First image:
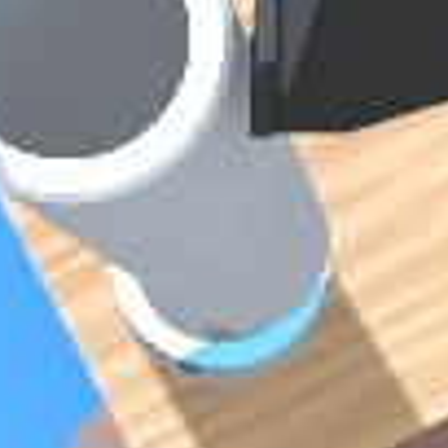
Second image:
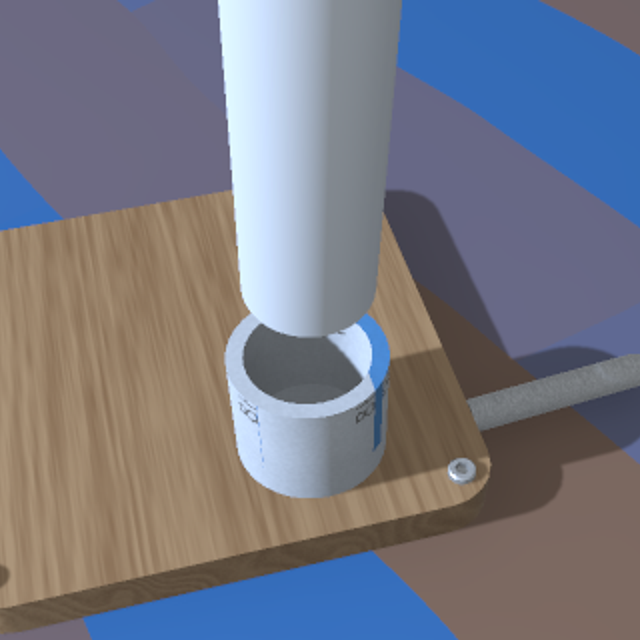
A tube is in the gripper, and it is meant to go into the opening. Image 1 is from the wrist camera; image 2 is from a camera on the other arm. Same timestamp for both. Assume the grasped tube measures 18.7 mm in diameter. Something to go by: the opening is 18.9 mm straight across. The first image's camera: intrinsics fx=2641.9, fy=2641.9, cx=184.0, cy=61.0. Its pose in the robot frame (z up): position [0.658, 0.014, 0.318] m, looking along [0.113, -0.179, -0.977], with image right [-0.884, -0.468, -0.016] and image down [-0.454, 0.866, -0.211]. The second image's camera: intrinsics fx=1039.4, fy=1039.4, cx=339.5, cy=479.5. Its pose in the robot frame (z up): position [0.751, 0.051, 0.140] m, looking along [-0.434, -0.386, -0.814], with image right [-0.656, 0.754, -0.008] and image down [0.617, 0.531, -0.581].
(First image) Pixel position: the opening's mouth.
(219, 258)

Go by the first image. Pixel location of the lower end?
(241, 243)

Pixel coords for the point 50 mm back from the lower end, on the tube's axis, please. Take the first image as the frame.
(200, 193)

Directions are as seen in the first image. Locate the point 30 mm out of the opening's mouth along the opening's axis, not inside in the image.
(218, 217)

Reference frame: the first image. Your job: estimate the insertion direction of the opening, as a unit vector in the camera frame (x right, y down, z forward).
[0.02, 0.21, 0.98]

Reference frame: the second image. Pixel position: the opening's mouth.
(307, 354)

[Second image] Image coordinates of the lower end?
(308, 283)

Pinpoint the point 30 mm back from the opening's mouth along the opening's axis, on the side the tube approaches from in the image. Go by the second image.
(299, 187)

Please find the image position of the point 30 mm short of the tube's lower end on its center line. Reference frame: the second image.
(309, 105)

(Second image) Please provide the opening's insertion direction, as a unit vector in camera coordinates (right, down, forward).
[0.01, 0.58, 0.81]

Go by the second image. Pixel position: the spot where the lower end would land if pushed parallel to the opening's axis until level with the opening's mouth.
(311, 342)

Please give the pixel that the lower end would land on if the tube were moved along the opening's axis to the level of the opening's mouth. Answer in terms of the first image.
(241, 258)

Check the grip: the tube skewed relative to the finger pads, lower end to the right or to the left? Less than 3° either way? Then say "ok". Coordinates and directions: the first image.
Right

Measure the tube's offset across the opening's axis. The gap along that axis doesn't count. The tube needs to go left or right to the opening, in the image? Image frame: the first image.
Left

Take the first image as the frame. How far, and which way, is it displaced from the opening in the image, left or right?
2.4 mm right

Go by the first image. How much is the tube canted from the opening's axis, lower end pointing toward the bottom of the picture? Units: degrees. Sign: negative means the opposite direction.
-3

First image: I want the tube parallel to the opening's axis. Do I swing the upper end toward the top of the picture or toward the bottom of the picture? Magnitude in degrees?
Up, 3°
